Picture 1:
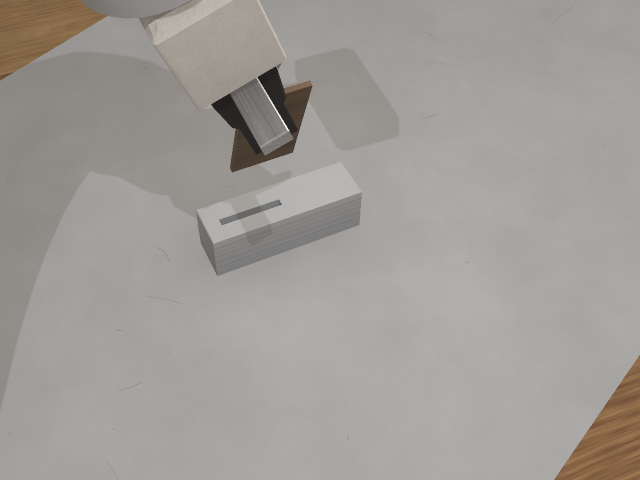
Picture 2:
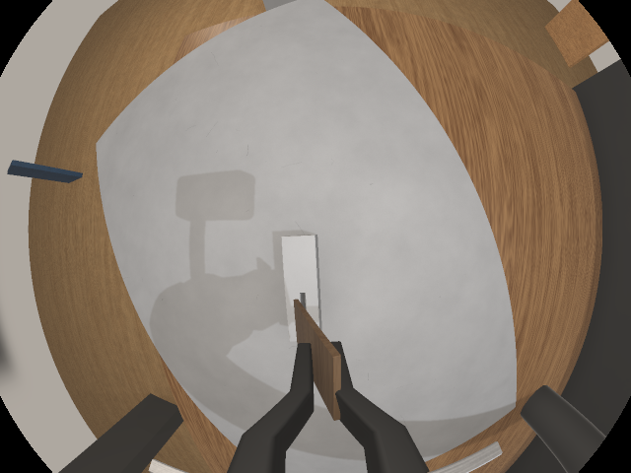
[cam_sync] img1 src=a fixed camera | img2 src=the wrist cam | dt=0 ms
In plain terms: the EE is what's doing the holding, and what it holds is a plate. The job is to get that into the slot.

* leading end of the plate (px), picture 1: (261, 160)
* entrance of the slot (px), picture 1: (250, 212)
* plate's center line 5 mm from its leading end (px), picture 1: (262, 155)
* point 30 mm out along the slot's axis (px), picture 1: (247, 171)
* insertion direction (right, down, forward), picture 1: [-0.01, 0.64, 0.77]
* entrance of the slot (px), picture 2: (304, 313)
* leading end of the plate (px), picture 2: (297, 324)
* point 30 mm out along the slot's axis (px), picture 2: (298, 330)
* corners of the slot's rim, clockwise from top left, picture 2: (299, 292), (305, 292), (308, 333), (302, 333)
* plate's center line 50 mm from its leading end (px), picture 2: (324, 371)
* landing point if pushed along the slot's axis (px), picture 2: (304, 304)
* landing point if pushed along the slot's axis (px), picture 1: (264, 209)
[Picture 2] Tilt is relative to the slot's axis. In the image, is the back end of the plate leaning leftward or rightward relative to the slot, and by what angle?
Rightward, 19°
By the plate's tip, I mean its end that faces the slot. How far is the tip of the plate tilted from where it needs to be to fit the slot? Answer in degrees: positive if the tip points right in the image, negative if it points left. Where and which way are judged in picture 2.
-19°
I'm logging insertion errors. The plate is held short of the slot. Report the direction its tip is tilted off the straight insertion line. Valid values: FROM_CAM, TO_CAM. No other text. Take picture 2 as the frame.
FROM_CAM
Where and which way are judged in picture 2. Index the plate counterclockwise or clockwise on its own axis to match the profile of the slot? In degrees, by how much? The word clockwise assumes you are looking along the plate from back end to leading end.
0°
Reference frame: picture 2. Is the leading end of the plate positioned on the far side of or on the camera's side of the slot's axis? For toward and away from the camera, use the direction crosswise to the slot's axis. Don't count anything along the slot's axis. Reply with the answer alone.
camera's side
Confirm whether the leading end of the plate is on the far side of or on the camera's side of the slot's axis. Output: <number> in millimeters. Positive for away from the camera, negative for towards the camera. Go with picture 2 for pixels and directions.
-7
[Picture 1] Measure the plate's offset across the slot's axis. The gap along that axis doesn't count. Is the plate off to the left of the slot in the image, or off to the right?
It's off to the right.
